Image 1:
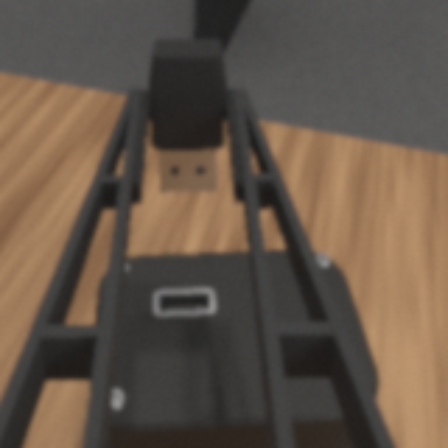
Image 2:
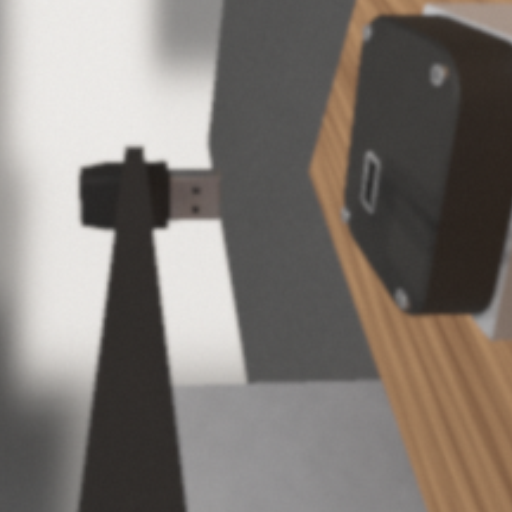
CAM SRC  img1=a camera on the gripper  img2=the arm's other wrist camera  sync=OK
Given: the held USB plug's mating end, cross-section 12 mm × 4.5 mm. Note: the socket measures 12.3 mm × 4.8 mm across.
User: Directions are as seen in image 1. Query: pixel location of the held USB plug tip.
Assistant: [187, 185]
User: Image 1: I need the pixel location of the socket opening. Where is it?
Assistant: [184, 302]
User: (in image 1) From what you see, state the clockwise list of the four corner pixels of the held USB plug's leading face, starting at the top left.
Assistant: [159, 179], [215, 178], [216, 192], [159, 193]
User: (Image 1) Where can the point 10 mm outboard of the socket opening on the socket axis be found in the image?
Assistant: [184, 270]
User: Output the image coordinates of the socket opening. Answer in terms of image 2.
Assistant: [370, 182]
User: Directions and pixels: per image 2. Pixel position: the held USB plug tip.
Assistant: [218, 194]
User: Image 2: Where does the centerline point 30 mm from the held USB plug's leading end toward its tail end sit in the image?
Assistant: [93, 196]
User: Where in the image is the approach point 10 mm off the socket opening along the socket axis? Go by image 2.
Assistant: [330, 182]
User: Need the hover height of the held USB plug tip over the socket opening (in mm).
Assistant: 38.8 mm
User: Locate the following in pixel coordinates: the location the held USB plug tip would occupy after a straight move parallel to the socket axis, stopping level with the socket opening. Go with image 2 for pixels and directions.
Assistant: [378, 192]
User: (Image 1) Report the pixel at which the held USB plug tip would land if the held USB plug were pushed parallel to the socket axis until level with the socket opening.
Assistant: [185, 319]
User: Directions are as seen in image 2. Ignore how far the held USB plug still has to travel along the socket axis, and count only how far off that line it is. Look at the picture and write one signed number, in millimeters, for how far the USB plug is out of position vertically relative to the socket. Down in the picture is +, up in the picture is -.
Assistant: +2.4 mm
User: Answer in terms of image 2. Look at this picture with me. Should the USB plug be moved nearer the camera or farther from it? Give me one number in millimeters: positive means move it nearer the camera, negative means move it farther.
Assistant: -4.1 mm
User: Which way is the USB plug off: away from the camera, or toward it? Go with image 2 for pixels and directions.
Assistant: toward
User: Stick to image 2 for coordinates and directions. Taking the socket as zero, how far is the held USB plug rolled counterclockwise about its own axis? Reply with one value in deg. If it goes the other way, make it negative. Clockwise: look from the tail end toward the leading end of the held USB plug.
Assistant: -3
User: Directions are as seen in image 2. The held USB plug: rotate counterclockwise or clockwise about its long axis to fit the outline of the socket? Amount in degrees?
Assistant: Counterclockwise, 3°
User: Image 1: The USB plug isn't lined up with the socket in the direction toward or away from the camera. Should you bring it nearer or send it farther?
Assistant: Farther
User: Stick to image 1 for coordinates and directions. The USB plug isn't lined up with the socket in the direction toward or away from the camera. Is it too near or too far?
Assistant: Too near
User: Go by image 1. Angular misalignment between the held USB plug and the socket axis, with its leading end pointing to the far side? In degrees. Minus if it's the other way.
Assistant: -1
